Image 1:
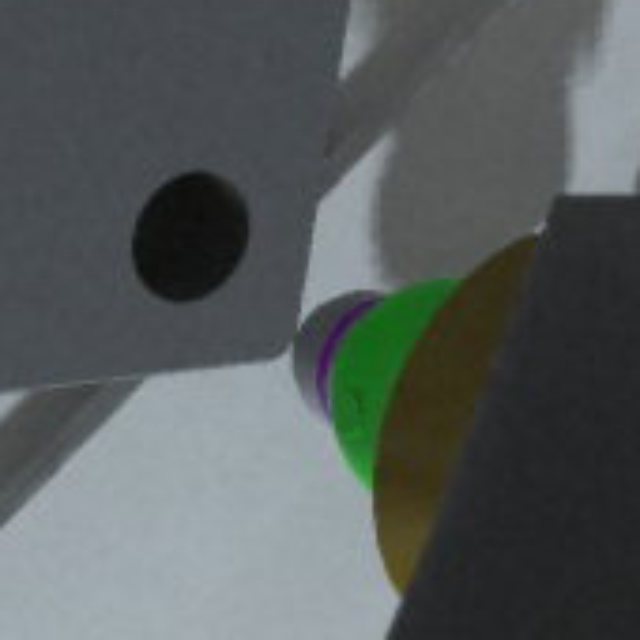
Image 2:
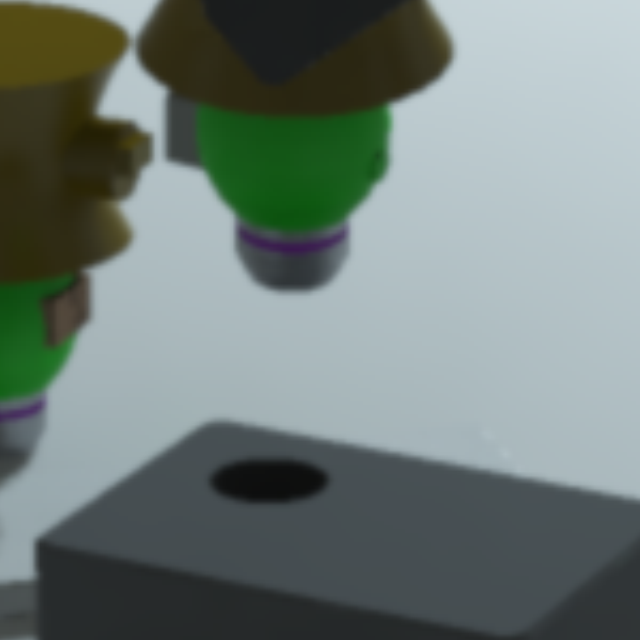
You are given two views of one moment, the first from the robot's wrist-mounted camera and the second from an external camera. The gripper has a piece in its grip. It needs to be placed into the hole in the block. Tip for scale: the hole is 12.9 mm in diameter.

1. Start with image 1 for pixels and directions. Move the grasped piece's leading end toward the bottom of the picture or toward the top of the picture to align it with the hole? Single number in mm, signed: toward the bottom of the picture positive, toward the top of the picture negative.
-2.9

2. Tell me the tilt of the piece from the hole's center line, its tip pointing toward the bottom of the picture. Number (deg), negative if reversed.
4

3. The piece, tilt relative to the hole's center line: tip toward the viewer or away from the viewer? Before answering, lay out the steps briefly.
If it were straight, the piece would be seen about 47° from end-on
It's seen about 40° from end-on
Its rear end leans 47 - 40 = 7° toward the viewer, so its tip points away from the viewer
Answer: away

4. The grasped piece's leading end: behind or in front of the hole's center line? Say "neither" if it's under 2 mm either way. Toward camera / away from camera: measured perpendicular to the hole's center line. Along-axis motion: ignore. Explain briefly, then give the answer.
Image 1: tip at (338, 351), hole at (193, 237)
Image 2: tip at (292, 271), hole at (268, 480)
Let g be the gap along the axis, d the offset away from image 1's camera, and s the offset downward in image 1
s ≈ 2.9 mm
In image 1 it looks 15.0 mm out along the axis: 0.65 g + 0.76 d - 0.01 s = 15.0
In image 2 it looks 22.5 mm out along the axis: 0.93 g + 0.31 d + 0.22 s = 22.5
Solving: g = 23.7 mm, d = -0.5 mm
Answer: neither
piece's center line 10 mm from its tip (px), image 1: (411, 382)
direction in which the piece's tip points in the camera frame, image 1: [-0.75, -0.29, 0.60]
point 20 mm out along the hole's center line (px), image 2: (267, 308)
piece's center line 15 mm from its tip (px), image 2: (293, 147)
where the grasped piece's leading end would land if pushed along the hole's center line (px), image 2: (293, 476)
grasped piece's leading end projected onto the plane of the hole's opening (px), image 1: (173, 261)
